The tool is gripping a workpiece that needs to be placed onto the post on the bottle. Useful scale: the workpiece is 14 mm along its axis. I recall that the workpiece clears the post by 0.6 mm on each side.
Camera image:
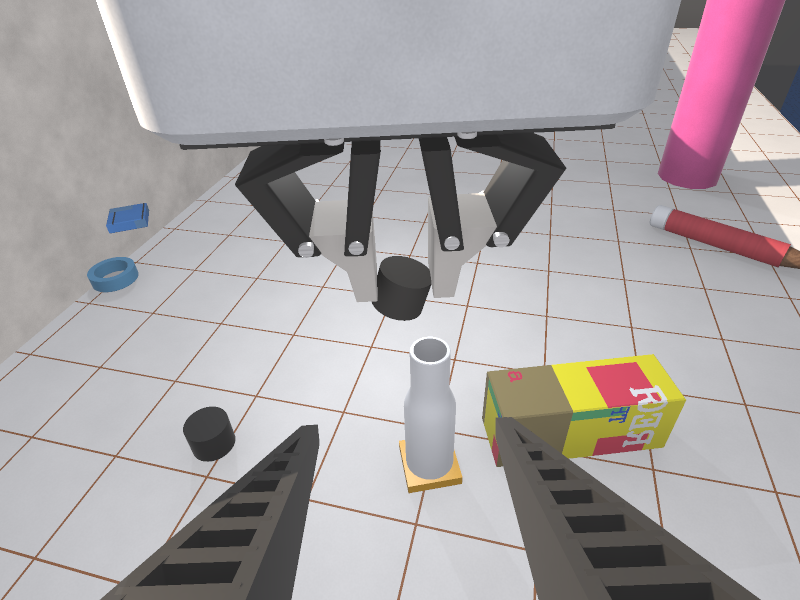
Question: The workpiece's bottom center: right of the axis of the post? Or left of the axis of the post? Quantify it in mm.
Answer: Left, 12 mm
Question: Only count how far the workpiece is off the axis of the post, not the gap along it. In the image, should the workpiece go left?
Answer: No
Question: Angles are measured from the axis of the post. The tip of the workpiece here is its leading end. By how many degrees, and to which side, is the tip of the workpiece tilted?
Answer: 16° to the left
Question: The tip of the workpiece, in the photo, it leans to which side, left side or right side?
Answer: left
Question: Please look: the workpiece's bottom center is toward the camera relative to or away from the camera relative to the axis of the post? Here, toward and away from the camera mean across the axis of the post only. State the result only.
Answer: Away
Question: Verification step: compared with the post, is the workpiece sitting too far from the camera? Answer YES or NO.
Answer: YES
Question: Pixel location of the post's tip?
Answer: (430, 350)
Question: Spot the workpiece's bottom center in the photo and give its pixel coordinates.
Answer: (396, 303)
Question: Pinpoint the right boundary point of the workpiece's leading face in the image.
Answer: (421, 309)
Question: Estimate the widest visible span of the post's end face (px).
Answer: 41 px
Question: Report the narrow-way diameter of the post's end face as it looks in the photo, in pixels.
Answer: 29 px
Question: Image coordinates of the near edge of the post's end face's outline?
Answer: (431, 364)
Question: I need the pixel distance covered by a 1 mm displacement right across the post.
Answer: 2.8
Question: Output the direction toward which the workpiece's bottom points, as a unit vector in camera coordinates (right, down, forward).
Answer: [-0.25, 0.78, 0.57]
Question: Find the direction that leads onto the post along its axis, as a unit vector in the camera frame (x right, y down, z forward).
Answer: [0.03, 0.79, 0.62]
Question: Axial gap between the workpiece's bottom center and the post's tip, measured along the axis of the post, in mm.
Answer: 12 mm
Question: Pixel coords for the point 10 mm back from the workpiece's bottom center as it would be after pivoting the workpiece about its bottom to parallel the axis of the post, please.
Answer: (395, 281)
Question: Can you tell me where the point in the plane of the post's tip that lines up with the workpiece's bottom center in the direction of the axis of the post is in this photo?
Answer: (397, 329)
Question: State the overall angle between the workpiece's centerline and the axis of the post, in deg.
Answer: 16 degrees
